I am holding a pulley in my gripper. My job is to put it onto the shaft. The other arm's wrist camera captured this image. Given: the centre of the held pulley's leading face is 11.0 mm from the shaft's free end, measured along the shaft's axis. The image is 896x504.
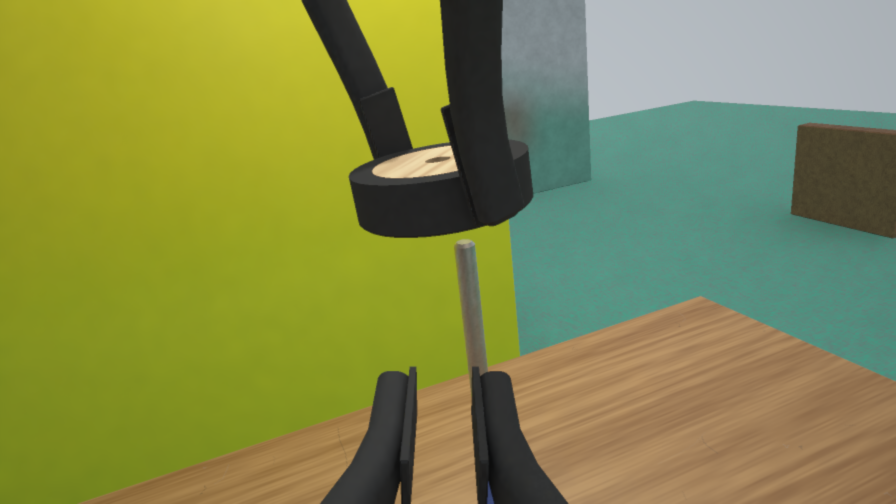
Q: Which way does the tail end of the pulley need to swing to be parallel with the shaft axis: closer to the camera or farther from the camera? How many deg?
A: 0°
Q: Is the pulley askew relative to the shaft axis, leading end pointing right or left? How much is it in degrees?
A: Right, 3°
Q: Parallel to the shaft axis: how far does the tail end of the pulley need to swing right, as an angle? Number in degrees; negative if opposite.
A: 3
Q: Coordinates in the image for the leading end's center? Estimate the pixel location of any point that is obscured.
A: (445, 207)
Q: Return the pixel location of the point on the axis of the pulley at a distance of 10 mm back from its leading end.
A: (439, 172)
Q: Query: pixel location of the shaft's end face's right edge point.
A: (471, 240)
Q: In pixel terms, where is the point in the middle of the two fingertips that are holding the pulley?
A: (444, 197)
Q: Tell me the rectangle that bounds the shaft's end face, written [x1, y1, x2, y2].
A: [456, 239, 471, 244]
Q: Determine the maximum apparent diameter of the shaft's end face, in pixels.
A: 15 px
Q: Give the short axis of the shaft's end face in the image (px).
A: 5 px
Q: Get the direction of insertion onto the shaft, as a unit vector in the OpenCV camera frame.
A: [0.11, 0.94, 0.33]
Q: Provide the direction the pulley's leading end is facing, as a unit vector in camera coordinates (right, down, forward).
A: [0.16, 0.93, 0.33]
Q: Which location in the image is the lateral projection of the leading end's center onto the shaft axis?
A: (459, 204)
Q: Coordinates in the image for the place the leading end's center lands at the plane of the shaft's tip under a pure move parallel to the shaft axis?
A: (450, 245)
